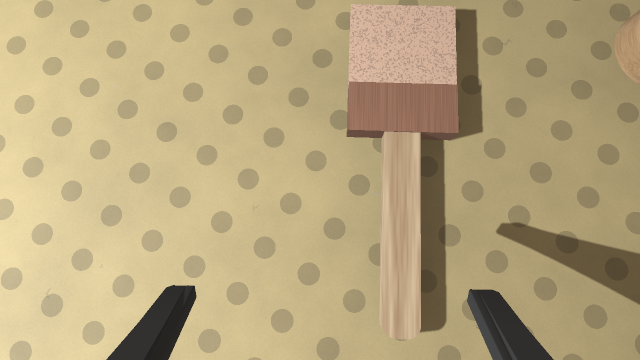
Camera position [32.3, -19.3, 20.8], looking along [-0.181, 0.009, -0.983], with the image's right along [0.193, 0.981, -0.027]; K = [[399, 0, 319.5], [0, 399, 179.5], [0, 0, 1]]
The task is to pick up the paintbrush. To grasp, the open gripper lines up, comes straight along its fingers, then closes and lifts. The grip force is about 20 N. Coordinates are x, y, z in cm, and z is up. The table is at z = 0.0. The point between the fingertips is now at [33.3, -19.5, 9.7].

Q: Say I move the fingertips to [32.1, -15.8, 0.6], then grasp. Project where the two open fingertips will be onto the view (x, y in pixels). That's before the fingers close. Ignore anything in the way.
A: [326, 234] and [472, 236]

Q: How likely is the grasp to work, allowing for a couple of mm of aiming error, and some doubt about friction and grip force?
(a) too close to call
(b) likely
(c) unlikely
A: b

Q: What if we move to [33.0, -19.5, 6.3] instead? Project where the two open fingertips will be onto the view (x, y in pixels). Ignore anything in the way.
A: [225, 271] and [432, 274]

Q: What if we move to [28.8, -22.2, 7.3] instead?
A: [123, 167] and [333, 169]

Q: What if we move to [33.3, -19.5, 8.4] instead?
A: [210, 286] and [452, 290]
